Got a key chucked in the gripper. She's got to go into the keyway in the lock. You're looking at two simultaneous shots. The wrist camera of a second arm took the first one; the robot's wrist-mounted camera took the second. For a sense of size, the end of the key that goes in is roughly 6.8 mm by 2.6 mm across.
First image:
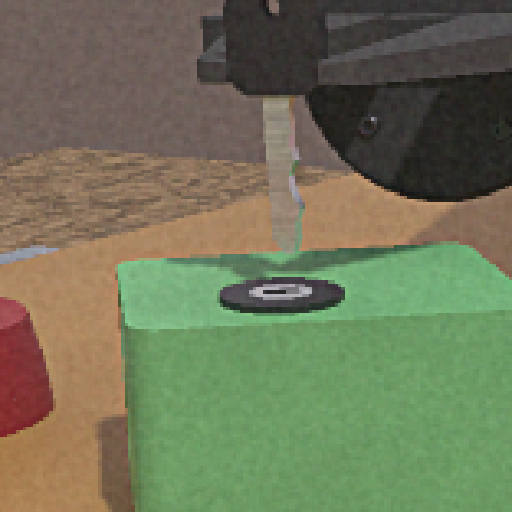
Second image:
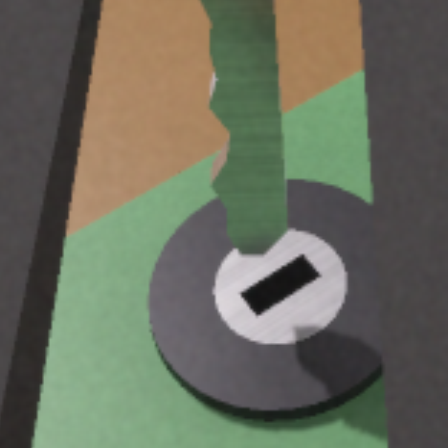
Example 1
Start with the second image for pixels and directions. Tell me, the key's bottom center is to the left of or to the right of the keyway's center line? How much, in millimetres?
2 mm left
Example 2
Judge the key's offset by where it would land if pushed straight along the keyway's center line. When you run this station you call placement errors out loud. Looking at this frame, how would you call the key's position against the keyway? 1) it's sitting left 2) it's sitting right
1
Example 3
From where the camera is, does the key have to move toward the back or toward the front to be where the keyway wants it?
back
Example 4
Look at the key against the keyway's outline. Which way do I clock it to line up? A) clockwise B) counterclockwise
B
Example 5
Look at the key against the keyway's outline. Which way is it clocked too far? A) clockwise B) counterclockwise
A
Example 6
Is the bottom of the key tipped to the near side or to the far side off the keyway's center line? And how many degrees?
3° to the near side
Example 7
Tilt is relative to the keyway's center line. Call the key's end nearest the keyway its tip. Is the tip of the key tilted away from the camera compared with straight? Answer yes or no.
no
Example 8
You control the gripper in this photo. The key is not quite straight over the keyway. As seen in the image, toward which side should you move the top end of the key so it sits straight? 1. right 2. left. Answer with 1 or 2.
2
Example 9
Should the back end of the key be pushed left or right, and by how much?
Left, 3°
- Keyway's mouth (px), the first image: (281, 291)
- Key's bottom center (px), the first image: (291, 252)
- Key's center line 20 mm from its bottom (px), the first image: (284, 150)
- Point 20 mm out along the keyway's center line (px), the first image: (279, 190)
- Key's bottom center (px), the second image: (252, 244)
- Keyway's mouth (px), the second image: (280, 284)
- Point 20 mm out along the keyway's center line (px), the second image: (261, 142)
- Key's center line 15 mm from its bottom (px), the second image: (243, 123)
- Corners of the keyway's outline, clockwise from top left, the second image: (239, 293), (302, 253), (321, 276), (257, 317)
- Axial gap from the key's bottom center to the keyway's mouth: 8 mm
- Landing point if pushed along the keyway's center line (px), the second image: (260, 297)
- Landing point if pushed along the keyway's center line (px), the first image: (292, 290)
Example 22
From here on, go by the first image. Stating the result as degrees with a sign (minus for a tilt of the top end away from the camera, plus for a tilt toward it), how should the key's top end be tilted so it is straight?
-2°
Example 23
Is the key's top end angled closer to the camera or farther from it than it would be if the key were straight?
It's angled closer to the camera.
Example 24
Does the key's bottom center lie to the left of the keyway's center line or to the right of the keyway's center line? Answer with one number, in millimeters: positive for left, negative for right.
-2
